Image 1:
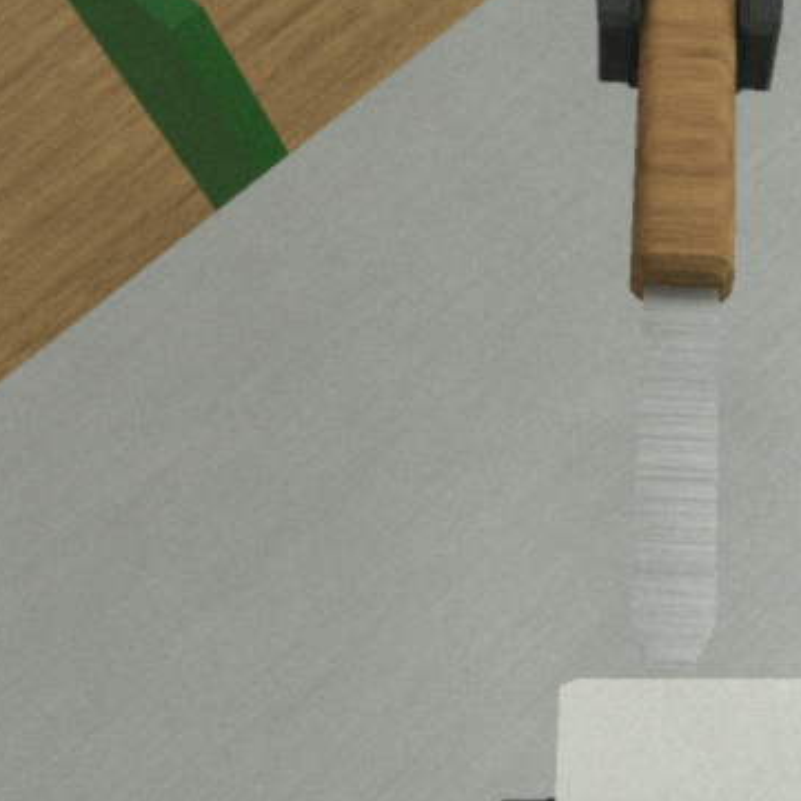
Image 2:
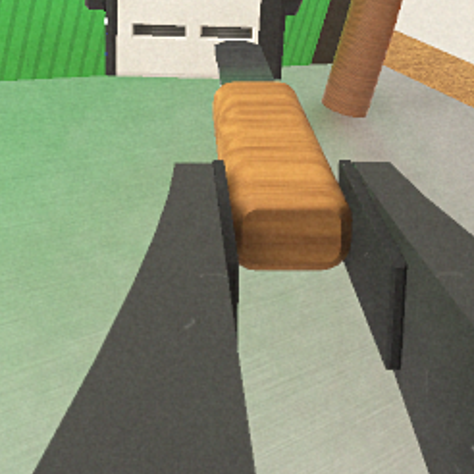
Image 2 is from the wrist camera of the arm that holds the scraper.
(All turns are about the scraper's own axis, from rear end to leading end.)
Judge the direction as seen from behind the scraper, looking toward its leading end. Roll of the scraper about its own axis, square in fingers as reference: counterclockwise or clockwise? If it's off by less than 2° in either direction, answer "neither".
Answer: neither
